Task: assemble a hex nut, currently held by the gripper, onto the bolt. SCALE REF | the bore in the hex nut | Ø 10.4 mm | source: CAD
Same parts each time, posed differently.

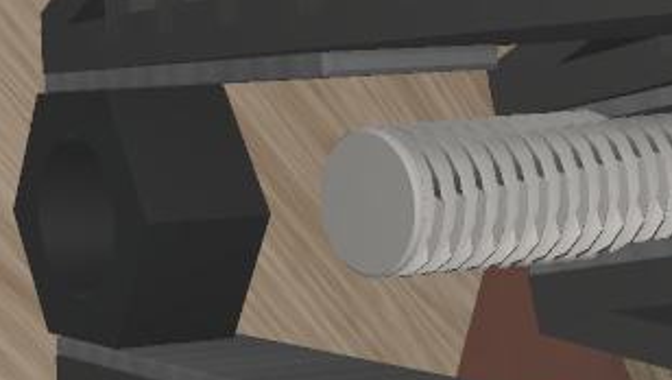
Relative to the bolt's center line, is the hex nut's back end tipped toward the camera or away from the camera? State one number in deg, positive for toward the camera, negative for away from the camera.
-2
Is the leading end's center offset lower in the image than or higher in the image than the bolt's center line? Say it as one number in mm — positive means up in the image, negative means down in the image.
0.6
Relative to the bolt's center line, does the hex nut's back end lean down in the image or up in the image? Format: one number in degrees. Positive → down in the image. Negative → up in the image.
-1
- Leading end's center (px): (192, 207)

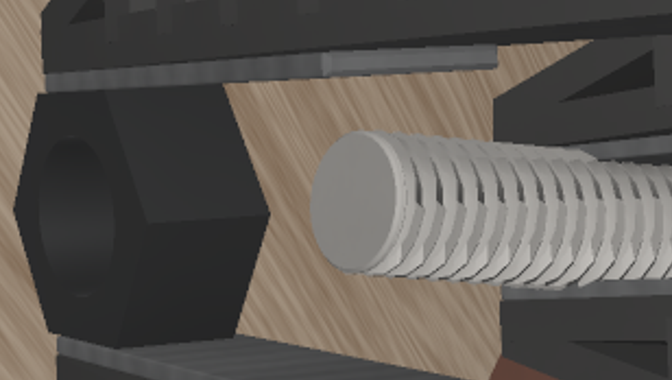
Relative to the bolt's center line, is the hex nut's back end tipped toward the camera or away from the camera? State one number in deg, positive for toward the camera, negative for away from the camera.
0
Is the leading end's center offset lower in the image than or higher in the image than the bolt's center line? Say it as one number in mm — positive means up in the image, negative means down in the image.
-1.3
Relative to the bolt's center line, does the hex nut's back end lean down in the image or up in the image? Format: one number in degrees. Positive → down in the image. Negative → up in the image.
8
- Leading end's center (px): (192, 207)

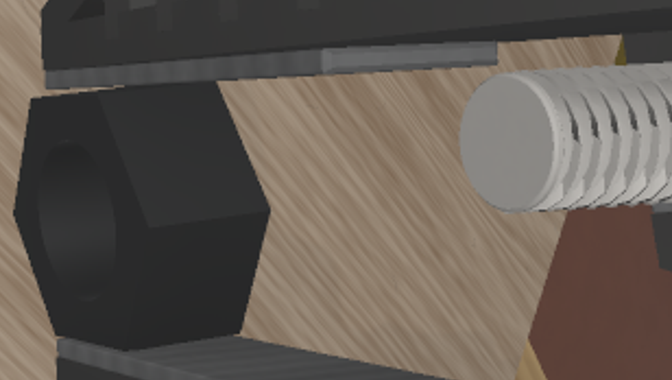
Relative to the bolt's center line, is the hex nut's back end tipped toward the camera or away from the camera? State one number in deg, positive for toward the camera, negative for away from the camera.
0
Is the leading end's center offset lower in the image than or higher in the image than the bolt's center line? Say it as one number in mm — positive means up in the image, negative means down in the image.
-2.7
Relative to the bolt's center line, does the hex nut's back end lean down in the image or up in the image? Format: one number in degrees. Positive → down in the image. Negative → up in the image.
4
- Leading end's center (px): (192, 203)

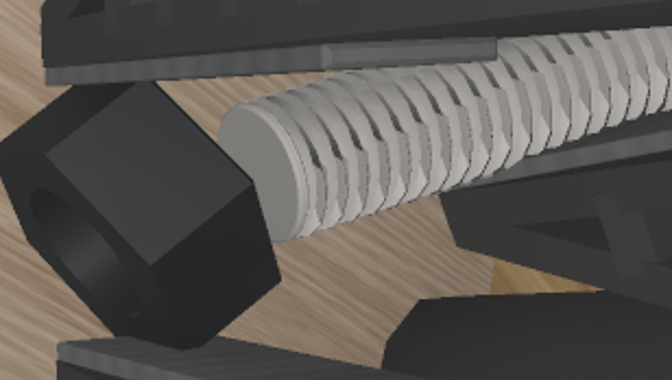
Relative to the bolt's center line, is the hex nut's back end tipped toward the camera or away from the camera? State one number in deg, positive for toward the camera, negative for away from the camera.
-6
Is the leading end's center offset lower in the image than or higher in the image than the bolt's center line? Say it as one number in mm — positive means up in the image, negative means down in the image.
1.5
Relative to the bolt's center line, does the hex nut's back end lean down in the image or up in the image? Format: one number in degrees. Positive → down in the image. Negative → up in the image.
20
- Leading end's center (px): (182, 174)

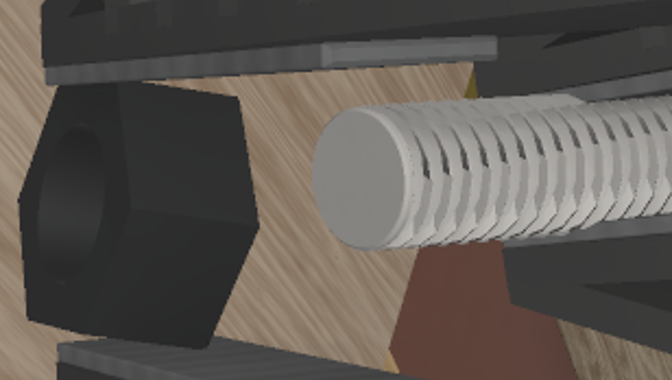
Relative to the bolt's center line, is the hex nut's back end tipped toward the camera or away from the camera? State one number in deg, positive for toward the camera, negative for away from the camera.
-7
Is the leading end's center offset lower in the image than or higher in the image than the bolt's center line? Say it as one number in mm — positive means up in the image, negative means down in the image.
-1.9
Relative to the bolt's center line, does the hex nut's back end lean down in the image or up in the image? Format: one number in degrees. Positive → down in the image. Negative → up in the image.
-12
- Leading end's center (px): (191, 221)

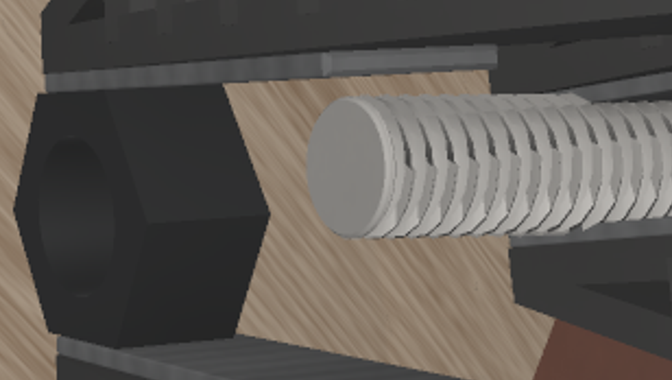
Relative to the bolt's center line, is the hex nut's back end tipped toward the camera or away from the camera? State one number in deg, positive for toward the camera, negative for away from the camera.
2
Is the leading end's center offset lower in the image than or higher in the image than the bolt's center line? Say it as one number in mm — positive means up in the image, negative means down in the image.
-2.5
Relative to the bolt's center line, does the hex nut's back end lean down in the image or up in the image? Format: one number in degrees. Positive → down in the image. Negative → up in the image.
3
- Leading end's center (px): (192, 207)

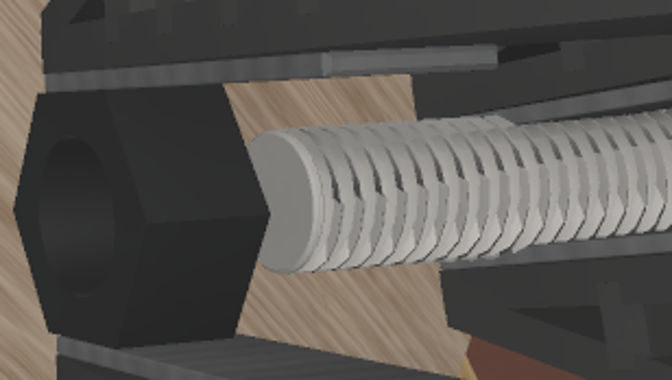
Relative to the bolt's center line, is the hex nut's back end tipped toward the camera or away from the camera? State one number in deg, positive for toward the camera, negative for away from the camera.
0
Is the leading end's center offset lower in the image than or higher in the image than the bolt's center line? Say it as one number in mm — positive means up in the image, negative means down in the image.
0.0
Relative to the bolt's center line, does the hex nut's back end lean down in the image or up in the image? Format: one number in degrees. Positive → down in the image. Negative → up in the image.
0
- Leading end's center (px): (192, 207)

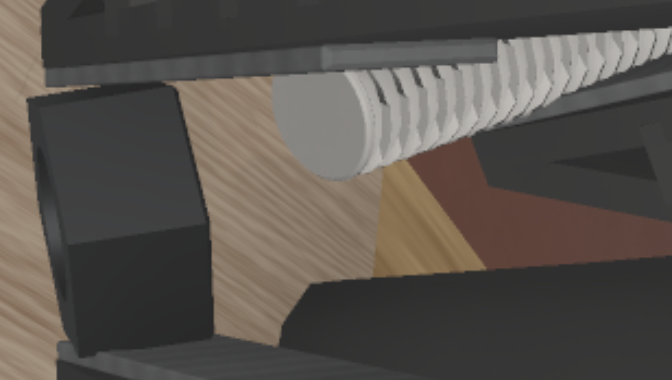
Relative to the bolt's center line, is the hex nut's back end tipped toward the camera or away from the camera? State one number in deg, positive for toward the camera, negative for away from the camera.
-24
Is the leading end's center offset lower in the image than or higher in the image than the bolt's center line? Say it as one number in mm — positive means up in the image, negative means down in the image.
-2.6
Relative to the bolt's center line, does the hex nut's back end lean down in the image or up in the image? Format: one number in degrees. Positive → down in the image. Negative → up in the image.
-10
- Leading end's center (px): (183, 202)
